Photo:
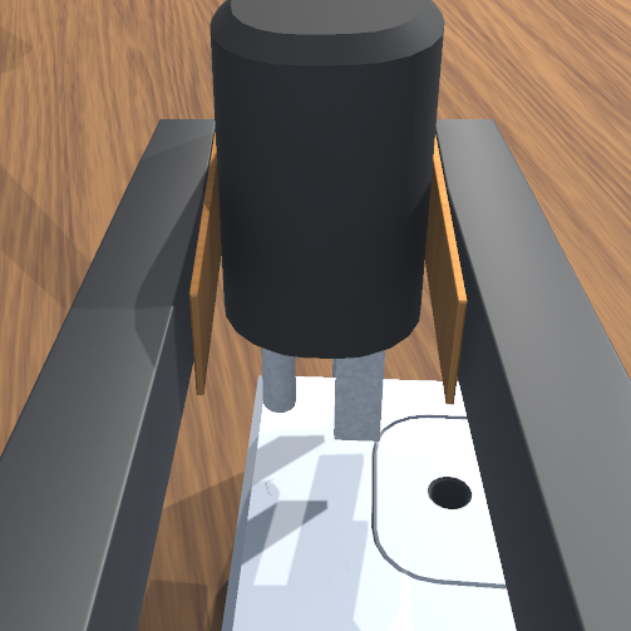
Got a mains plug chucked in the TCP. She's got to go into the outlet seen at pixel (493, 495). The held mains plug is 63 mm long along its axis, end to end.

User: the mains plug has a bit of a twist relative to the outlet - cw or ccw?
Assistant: ccw

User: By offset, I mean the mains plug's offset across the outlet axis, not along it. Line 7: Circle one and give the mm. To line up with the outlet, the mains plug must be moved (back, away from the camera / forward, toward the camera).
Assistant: Forward, toward the camera, 8 mm

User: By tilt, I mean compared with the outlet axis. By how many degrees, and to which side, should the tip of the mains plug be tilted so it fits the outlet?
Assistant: 3° to the right

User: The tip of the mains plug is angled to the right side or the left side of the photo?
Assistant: It is angled to the left side.

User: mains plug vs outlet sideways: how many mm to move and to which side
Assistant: 24 mm, right

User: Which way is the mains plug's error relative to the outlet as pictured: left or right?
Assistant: Left
